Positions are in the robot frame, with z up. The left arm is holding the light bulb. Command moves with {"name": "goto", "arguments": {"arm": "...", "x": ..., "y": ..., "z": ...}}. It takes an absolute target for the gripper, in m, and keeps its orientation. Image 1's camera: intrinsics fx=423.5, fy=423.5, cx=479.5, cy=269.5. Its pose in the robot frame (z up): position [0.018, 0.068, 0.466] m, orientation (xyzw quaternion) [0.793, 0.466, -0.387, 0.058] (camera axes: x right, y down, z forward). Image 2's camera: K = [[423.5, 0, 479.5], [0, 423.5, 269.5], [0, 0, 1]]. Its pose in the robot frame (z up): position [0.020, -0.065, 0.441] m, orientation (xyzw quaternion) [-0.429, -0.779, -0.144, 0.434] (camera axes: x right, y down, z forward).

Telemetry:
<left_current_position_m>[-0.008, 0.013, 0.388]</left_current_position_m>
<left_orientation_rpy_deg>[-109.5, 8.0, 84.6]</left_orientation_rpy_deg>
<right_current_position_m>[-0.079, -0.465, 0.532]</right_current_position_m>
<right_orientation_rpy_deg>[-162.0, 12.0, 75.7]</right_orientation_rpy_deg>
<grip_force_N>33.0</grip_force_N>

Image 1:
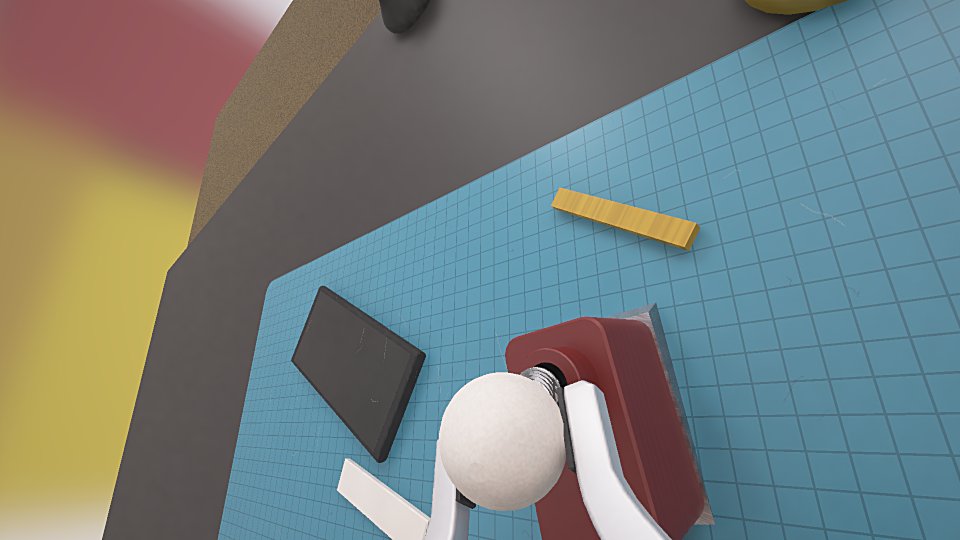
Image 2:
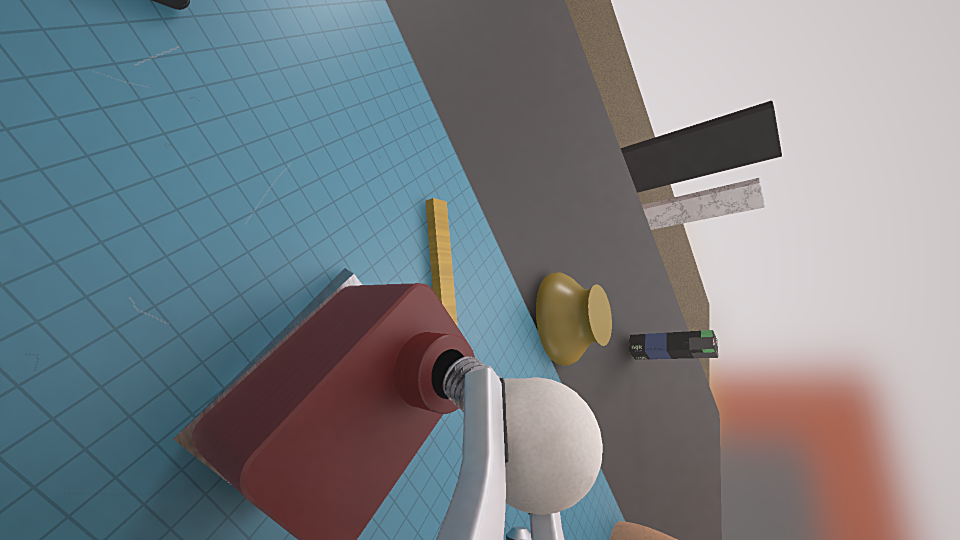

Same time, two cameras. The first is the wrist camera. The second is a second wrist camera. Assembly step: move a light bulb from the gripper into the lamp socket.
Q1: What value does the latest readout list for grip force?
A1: 33.0 N
